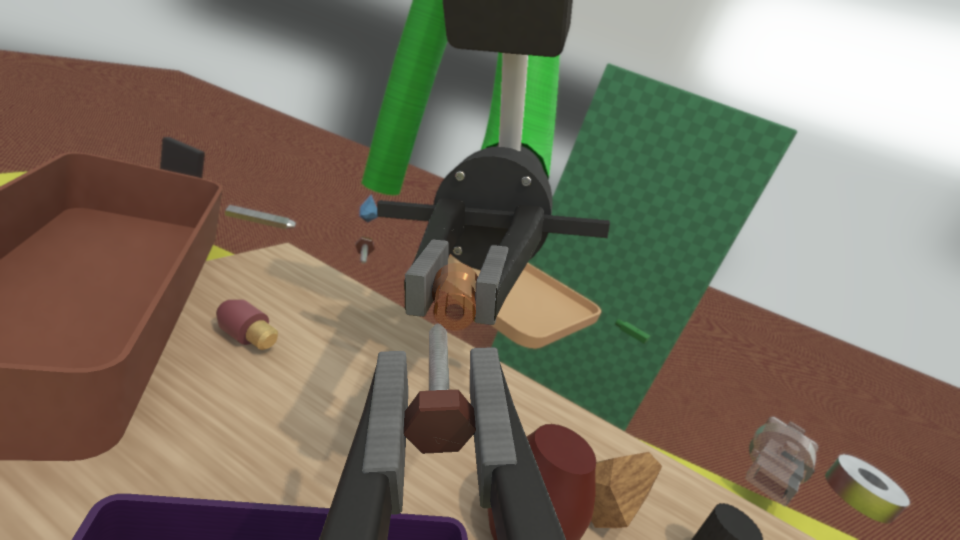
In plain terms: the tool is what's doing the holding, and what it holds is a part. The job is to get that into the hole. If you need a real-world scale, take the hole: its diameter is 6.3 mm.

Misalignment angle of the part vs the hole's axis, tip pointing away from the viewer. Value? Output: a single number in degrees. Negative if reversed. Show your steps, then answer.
Tip at (437, 326)
30 mm back along its center line: (439, 401)
If it were straight, that would be at (429, 387)
The difference has a component of 14.8 px away from the viewer
At about 3.28 px/mm, that's 14.8 / 3.28 = 4.5 mm
Its back end leans asin(4.5 / 30) = 9° that way, so its tip points toward the viewer
Answer: -9
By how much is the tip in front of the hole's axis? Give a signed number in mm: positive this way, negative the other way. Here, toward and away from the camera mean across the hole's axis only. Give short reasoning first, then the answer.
Tip at (437, 326), hole at (454, 312)
Gap along the axis ≈ 8.8 mm
Pushed straight in, it lands at (439, 313)
Its miss has a component of 1.8 px away from the viewer
Scale that way ≈ 2.75 px/mm
Offset = 1.8 / 2.75 = 0.7 mm
Answer: -0.7
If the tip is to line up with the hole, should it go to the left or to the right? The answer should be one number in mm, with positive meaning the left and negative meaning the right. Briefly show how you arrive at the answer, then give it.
Tip at (437, 326), hole at (454, 312)
Gap along the axis ≈ 8.8 mm
Pushed straight in, it lands at (439, 313)
Its miss has a component of 14.9 px to the left
Scale that way ≈ 3.11 px/mm
Offset = 14.9 / 3.11 = 4.8 mm
Answer: -4.8
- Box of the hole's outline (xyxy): [444, 304, 464, 321]
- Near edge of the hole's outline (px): (455, 304)
